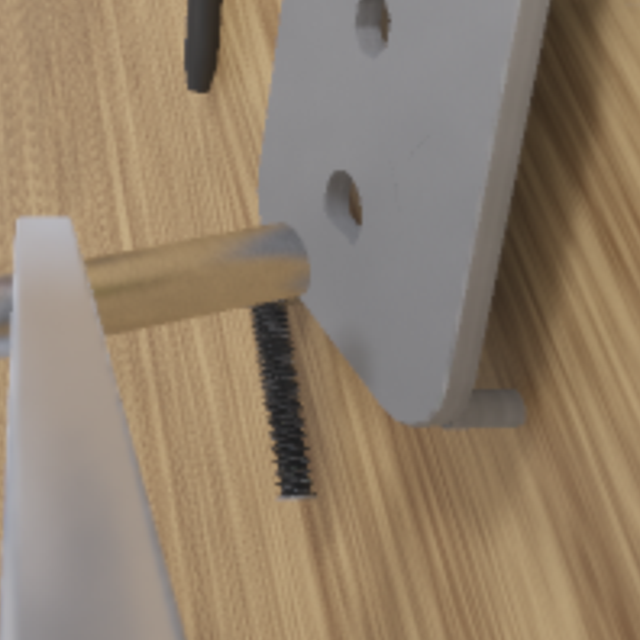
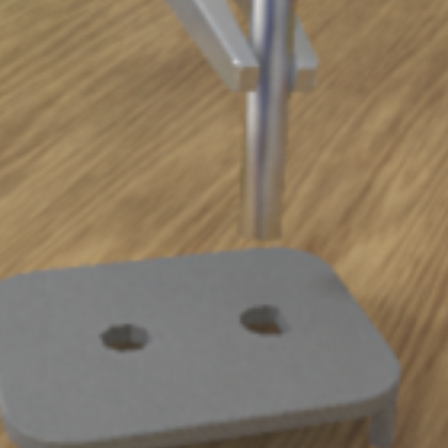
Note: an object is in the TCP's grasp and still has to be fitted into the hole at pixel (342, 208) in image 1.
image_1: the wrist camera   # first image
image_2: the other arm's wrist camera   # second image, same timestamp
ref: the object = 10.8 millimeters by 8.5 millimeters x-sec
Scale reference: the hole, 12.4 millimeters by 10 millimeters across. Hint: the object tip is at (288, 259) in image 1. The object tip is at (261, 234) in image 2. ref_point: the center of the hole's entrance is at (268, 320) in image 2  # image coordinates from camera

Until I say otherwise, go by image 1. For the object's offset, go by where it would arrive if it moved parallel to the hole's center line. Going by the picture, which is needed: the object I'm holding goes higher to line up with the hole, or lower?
higher
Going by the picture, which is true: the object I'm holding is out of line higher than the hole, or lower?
lower
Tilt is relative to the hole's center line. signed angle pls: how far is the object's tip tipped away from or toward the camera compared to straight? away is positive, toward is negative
+8°
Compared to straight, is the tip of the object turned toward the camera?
No
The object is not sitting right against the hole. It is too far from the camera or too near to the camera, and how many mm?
Too near to the camera, by 10 mm.
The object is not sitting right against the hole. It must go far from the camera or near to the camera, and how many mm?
Far from the camera, by 10 mm.
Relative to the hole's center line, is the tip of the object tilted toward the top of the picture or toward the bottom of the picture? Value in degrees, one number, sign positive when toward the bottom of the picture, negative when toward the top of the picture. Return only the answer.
-9
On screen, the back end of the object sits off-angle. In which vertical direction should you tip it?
Up
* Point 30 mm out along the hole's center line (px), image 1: (161, 208)
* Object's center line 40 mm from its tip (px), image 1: (34, 310)
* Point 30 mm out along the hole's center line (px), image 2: (275, 196)
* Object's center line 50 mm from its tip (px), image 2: (275, 9)
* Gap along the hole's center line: 14 mm
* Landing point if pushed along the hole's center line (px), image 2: (257, 290)
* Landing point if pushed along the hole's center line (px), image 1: (380, 259)
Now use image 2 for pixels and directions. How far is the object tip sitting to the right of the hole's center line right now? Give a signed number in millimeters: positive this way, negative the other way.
-3
